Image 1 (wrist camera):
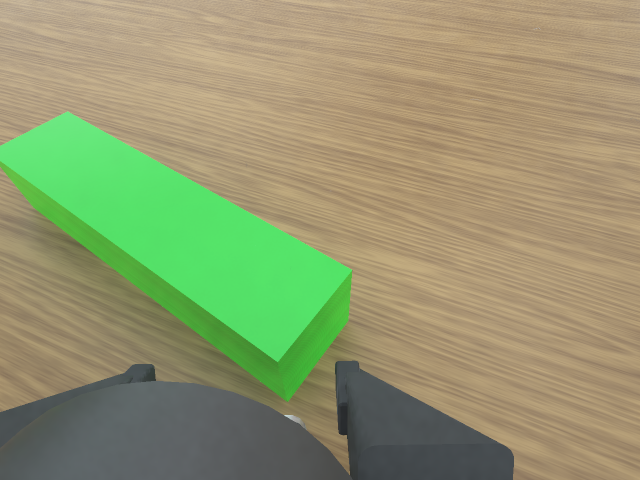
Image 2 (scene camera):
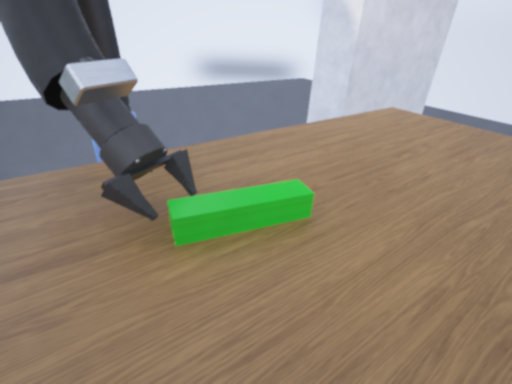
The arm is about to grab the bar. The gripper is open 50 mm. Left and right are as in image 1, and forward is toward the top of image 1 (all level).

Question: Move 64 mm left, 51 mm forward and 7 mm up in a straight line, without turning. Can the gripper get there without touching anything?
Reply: No.
